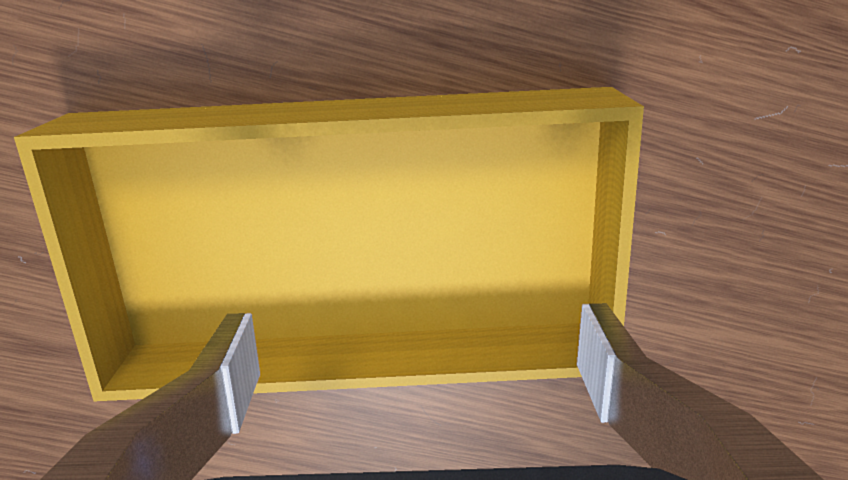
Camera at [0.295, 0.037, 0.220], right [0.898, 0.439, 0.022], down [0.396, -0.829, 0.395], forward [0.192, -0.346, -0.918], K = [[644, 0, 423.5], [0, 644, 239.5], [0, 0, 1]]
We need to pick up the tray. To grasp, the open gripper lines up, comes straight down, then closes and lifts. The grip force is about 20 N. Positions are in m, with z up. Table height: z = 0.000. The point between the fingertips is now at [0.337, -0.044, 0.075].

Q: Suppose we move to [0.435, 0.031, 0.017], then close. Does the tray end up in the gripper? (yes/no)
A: no

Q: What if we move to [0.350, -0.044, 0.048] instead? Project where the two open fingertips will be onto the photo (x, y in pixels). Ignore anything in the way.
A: [316, 312] and [594, 304]

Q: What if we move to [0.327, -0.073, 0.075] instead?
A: [185, 413] and [493, 404]
